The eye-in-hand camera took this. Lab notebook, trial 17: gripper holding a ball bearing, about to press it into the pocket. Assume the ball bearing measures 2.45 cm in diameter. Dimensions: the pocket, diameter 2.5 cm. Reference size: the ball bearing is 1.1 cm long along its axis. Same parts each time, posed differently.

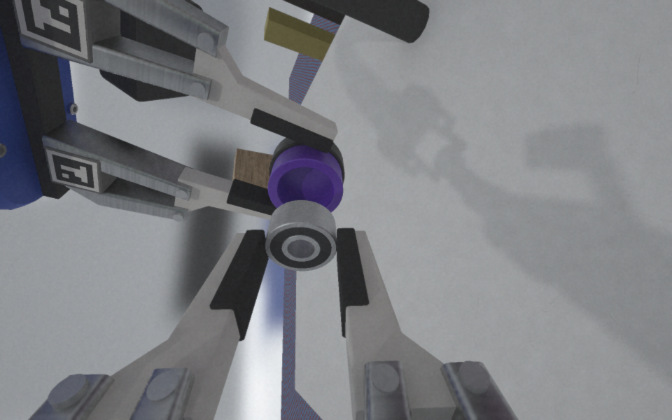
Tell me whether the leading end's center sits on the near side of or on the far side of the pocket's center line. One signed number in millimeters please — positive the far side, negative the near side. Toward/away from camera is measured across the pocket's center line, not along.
0.0
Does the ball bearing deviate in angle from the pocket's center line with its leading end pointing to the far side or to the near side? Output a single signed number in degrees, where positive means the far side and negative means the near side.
0
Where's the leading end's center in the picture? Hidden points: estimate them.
[303, 226]

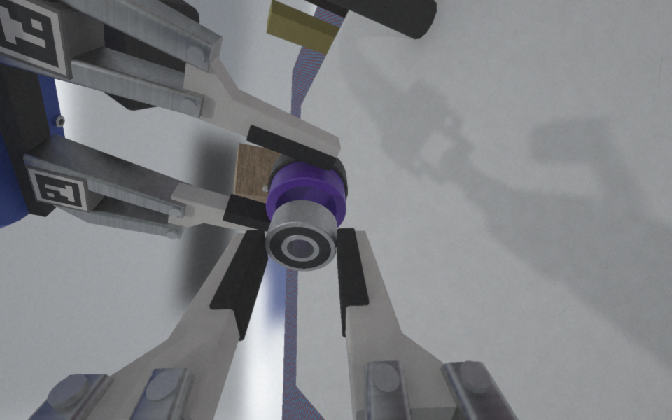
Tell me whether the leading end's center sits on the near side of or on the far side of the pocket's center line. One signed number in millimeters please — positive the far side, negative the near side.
-2.2
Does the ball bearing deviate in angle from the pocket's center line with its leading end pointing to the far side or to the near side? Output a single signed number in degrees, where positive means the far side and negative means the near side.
1
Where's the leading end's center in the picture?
[304, 226]

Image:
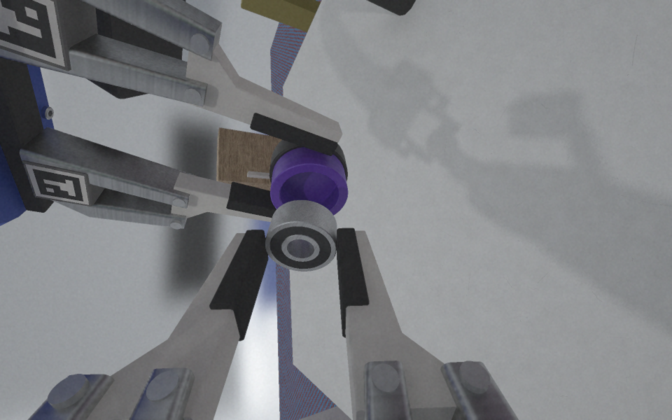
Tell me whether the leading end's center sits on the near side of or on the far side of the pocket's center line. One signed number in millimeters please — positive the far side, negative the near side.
-0.5
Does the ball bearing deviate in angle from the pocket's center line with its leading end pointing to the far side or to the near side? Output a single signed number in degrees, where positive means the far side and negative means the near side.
6
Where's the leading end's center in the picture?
[304, 226]

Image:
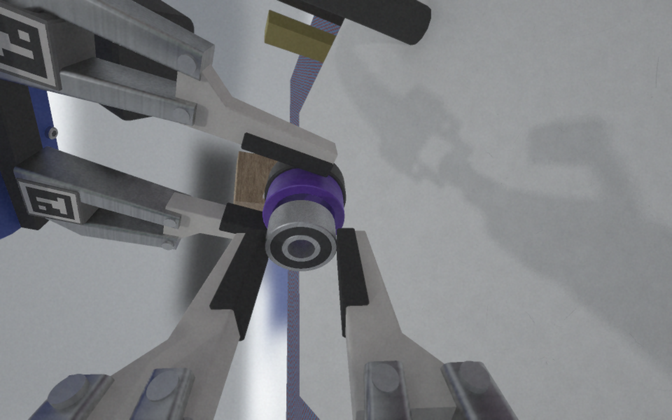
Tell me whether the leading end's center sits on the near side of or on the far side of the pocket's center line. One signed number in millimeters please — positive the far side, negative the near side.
-3.0
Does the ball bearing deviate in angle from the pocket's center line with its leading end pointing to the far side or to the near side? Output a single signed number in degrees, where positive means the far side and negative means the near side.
0
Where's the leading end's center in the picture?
[302, 226]
